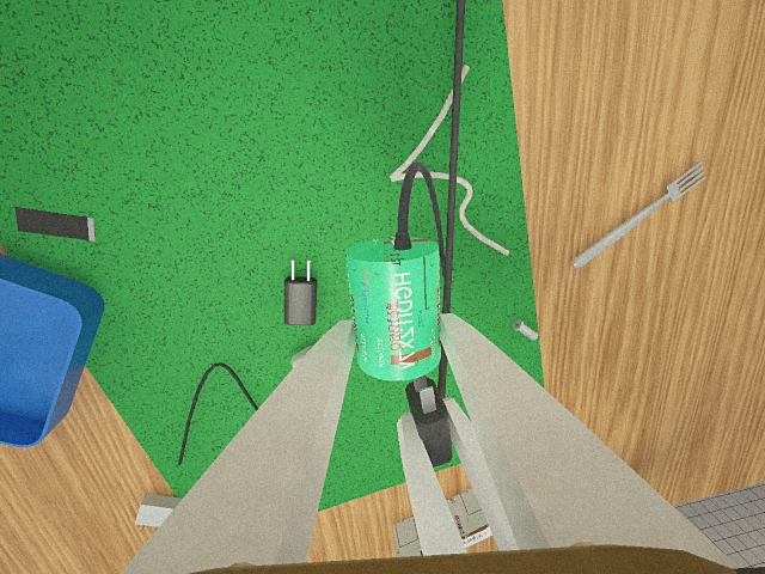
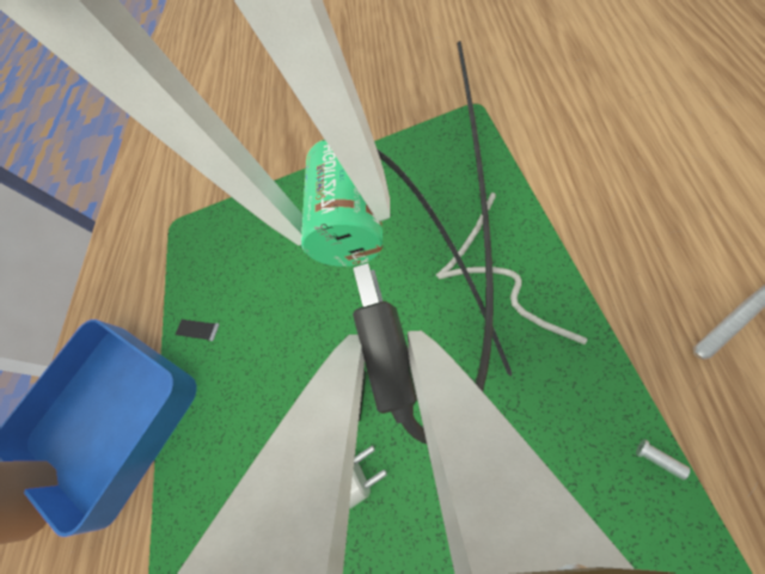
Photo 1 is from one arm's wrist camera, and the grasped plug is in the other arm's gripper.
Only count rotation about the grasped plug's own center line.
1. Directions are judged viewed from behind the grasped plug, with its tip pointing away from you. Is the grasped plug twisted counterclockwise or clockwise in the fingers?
counterclockwise
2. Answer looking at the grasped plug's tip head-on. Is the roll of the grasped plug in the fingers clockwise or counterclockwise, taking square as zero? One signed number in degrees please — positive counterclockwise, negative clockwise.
-10
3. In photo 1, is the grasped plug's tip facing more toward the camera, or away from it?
toward
